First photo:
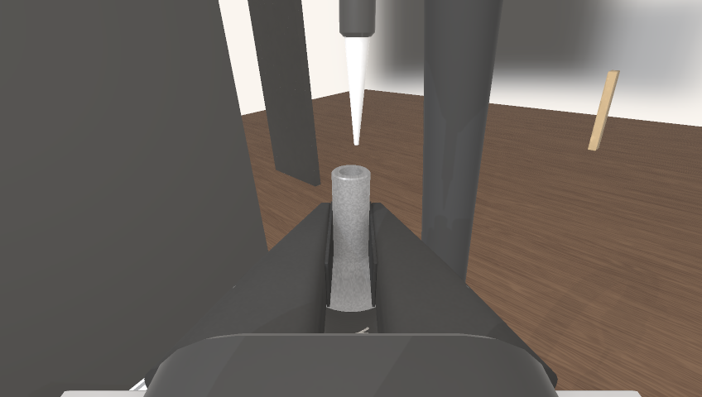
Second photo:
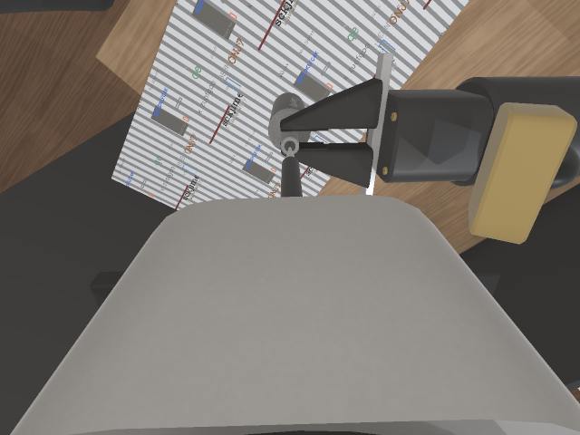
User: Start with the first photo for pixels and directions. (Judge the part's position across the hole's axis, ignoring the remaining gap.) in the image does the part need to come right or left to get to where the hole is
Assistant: left

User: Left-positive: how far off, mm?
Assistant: -1.5 mm
